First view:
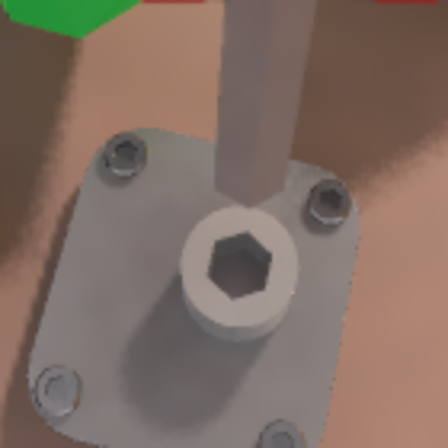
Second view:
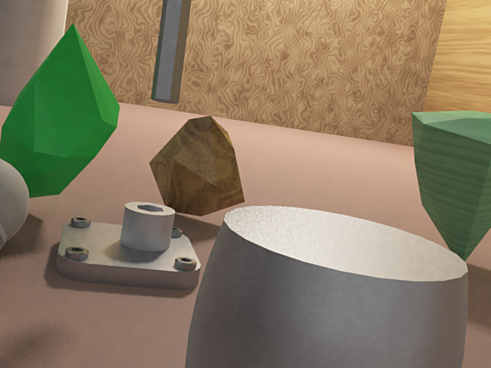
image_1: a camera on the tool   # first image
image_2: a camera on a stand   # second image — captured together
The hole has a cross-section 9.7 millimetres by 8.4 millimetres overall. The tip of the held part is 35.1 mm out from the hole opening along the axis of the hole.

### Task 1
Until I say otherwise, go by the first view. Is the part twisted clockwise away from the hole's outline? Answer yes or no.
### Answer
No

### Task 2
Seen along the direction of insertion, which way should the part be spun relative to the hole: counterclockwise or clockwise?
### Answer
It should be spun clockwise.
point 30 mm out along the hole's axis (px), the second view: [163, 118]
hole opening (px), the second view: [150, 208]
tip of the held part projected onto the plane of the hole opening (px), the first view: [242, 244]
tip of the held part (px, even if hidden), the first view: [248, 173]
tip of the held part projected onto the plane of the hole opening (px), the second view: [148, 206]

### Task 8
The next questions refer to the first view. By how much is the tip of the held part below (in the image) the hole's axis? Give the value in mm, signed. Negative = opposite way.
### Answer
-2.9
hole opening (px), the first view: [239, 265]
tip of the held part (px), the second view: [164, 101]
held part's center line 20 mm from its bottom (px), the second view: [172, 40]

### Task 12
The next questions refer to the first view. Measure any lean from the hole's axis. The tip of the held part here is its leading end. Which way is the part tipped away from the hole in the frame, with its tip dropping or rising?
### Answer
dropping

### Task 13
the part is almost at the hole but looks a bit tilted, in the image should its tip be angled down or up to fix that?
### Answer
its tip should be angled up.
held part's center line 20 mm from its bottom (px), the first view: [258, 91]

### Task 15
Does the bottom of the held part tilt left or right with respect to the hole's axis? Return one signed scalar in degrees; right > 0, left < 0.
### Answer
-1

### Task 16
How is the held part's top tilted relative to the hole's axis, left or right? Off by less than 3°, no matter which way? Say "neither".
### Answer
neither
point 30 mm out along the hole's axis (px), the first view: [244, 209]
